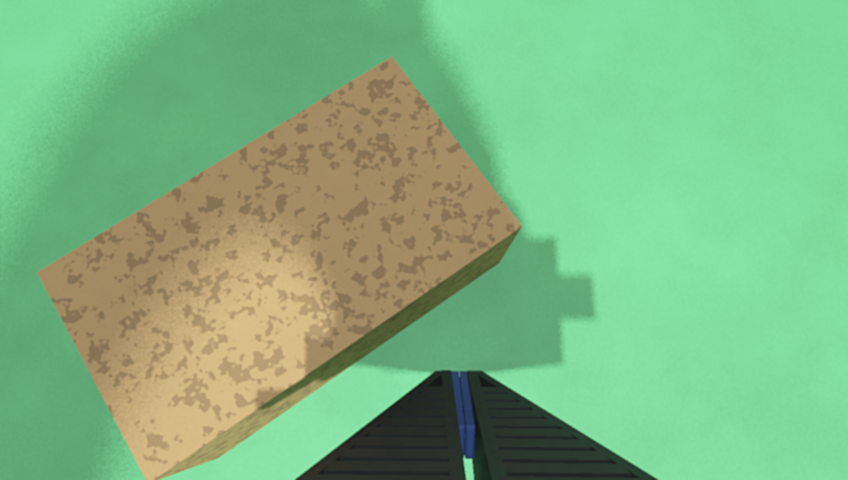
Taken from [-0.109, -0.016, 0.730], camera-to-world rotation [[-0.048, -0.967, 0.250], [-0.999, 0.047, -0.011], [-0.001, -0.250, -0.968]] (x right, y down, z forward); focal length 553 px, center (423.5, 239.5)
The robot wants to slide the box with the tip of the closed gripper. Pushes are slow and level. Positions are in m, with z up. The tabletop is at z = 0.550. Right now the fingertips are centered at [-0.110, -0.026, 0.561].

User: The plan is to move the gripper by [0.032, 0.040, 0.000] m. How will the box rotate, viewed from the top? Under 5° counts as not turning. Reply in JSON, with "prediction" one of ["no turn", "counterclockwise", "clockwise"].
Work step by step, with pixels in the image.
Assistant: The push goes from [458, 384] to [322, 283].
In the image, it goes mostly left.
The center of mass is at [301, 267]. Projected to the push's height, it's at [308, 274].
The push's line passes through the center of mass.
Pushing left, through the center of mass, slides it with almost no turn.
Answer: {"prediction": "no turn"}

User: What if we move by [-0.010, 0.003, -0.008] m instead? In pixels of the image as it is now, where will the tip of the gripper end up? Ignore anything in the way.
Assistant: [448, 417]

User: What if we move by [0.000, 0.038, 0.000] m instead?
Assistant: [331, 391]

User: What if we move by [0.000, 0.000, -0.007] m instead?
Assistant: [458, 384]
